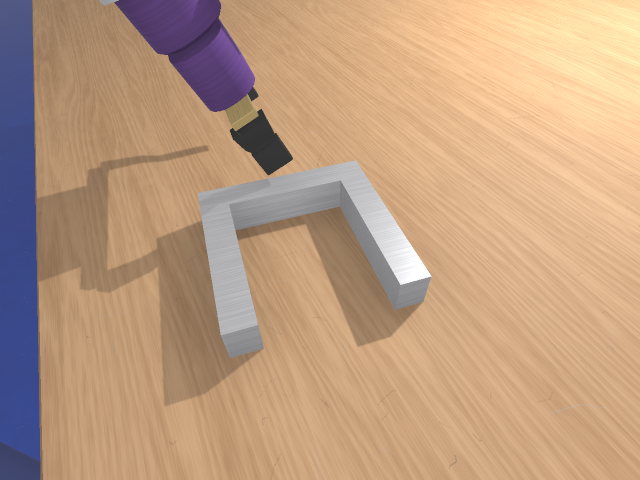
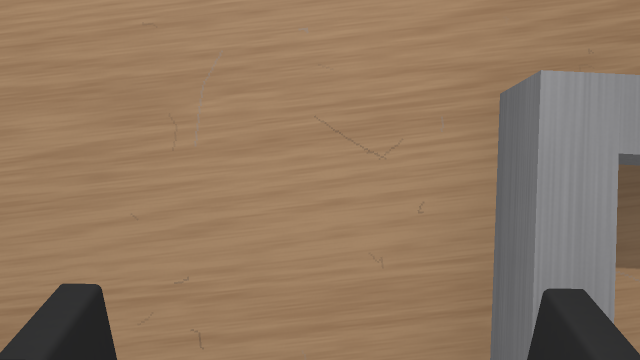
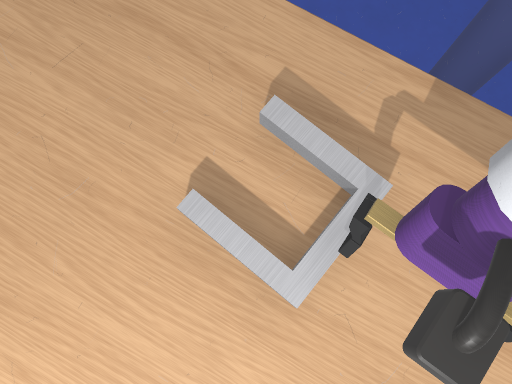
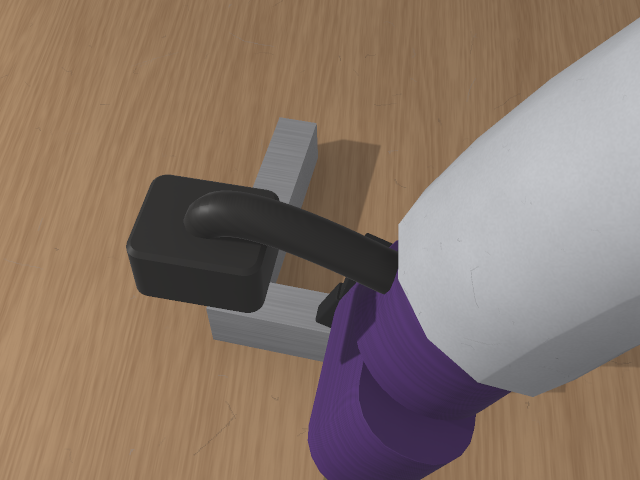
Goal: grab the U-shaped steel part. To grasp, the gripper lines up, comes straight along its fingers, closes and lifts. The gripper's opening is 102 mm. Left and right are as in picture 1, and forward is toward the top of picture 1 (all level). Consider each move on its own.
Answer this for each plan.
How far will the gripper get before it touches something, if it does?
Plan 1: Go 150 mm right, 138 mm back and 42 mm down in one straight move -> About 75 mm
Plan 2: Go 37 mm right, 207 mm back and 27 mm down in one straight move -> About 109 mm
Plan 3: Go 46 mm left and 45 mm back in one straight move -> All the way
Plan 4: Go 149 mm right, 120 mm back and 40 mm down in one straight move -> About 72 mm
